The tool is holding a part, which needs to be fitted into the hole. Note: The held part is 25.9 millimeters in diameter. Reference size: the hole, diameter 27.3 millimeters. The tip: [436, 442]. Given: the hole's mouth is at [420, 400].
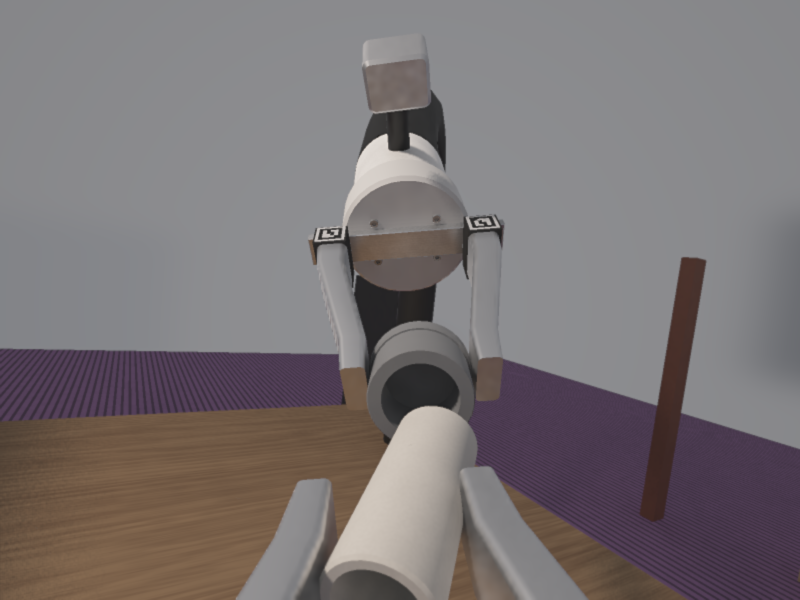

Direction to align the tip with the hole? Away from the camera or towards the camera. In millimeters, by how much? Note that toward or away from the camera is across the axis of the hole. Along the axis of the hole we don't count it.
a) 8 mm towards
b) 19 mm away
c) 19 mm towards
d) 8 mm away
a
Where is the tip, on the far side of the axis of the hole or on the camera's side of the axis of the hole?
Far side
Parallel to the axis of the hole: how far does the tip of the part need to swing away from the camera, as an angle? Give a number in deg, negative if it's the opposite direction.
1
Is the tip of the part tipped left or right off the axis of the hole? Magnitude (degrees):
Right, 14°
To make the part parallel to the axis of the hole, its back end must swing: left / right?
Right
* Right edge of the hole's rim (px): [460, 399]
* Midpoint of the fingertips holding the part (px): [397, 510]
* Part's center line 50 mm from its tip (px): [389, 574]
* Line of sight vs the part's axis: 35°
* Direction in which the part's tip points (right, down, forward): [0.28, -0.28, 0.92]
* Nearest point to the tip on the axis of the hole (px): [420, 420]
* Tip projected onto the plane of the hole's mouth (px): [434, 421]
